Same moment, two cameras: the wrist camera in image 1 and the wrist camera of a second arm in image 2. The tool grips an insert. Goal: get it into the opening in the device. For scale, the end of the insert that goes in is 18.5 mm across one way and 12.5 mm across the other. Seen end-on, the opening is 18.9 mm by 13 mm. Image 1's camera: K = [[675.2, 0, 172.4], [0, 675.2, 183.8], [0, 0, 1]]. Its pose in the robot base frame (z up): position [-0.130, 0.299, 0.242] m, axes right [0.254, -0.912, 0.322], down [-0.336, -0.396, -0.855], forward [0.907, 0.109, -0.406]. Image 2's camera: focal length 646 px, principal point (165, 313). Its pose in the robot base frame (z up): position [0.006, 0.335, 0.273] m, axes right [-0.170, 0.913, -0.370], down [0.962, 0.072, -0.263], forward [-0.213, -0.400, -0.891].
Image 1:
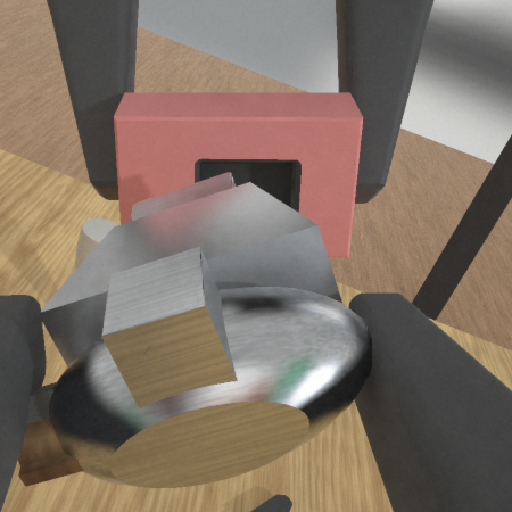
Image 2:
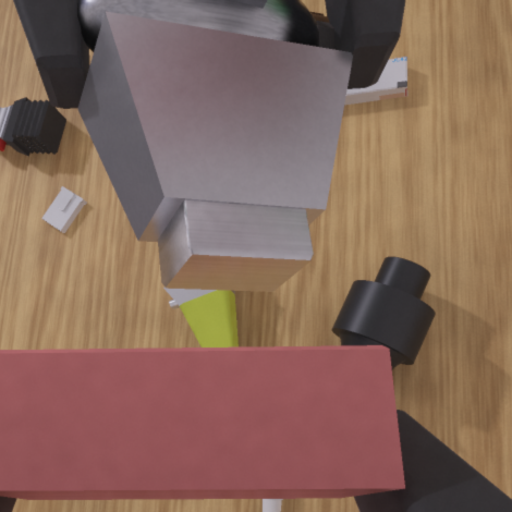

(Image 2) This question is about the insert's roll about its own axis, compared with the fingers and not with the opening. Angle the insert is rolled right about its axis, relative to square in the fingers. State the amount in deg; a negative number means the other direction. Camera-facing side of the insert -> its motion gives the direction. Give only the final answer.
+19
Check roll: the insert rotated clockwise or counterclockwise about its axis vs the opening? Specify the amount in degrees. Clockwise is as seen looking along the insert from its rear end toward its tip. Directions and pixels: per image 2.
counterclockwise, 19 deg
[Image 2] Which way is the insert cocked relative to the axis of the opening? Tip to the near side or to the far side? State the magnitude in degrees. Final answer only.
near side, 1 deg
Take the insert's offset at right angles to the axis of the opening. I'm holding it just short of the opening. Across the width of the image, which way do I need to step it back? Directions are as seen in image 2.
To the left.
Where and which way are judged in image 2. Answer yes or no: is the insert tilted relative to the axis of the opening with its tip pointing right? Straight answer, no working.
yes
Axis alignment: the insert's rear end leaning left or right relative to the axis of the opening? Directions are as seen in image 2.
left
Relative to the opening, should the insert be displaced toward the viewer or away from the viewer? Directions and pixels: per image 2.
Away from the viewer
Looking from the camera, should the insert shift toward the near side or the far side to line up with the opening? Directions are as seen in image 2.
Far side
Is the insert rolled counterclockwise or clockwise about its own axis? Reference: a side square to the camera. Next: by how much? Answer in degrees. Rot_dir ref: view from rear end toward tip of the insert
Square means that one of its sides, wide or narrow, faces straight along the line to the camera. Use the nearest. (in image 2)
counterclockwise, 26 deg
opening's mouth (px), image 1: (247, 193)
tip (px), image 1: (192, 215)
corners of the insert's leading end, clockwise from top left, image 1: (135, 203), (228, 171), (249, 227), (158, 256)
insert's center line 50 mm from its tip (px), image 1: (206, 426)
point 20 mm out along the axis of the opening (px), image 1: (249, 244)
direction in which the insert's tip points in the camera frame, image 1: [-0.01, -0.44, 0.90]
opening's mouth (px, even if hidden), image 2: (165, 376)
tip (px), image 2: (236, 274)
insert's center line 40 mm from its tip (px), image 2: (206, 46)
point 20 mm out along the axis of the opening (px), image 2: (165, 244)
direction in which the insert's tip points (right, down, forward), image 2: [0.09, 0.94, -0.32]
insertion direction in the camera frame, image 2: [0.00, 0.95, -0.31]
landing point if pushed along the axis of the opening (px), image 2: (240, 371)
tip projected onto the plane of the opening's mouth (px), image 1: (196, 182)
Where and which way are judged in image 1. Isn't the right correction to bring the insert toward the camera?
No
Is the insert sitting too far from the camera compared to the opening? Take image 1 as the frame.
No
